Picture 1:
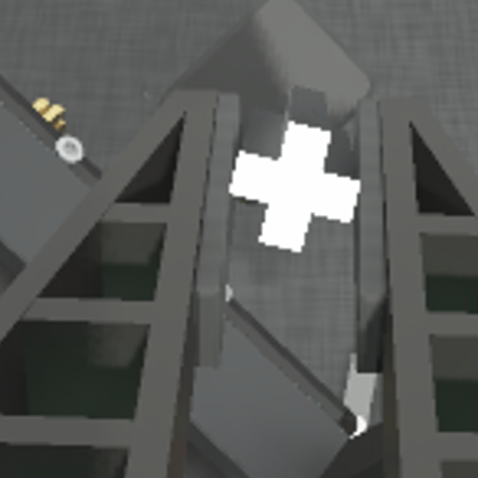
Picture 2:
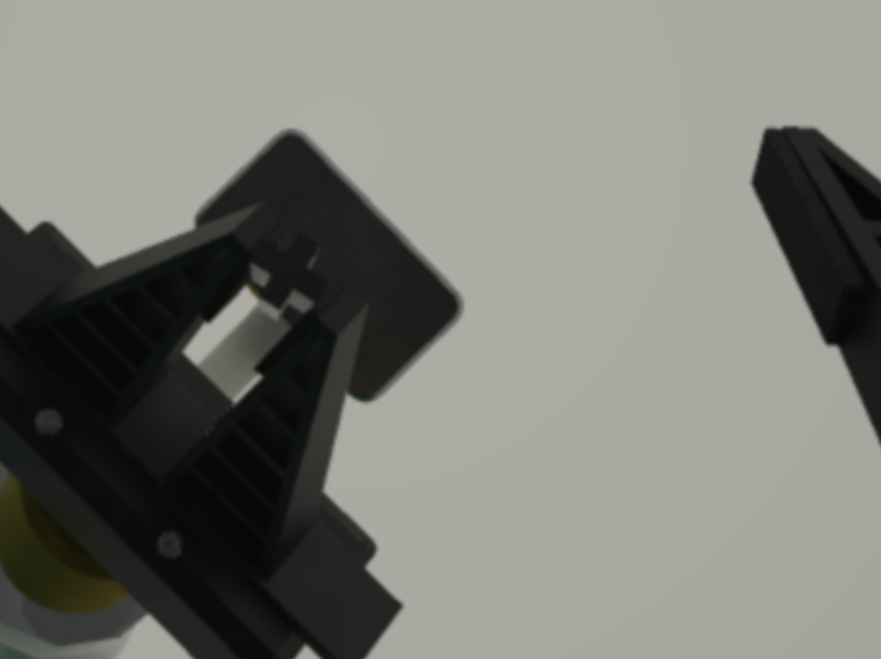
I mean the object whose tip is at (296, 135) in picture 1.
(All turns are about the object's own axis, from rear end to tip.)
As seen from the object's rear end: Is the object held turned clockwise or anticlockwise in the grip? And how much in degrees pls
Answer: 11.8° clockwise
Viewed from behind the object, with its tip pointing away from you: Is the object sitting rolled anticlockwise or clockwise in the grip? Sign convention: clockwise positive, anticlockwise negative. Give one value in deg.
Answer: 11.8
